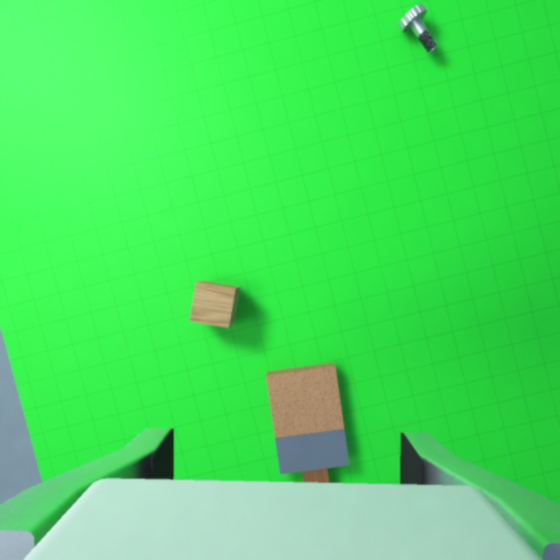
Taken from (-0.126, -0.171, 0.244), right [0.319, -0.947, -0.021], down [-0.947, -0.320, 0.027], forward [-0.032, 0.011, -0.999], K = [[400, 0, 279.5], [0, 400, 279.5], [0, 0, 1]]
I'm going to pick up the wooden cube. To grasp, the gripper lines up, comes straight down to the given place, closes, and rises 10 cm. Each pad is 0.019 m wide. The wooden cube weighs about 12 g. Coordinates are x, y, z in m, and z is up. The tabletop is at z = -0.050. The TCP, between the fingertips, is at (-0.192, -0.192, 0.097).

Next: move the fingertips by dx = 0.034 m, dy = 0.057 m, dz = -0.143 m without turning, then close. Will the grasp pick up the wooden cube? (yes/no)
yes

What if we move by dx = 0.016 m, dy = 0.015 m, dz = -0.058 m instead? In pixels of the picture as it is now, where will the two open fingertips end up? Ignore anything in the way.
(188, 364) and (351, 366)

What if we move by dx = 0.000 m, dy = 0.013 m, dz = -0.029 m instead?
(165, 414) and (354, 417)

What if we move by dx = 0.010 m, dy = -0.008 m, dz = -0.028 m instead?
(215, 410) and (406, 413)
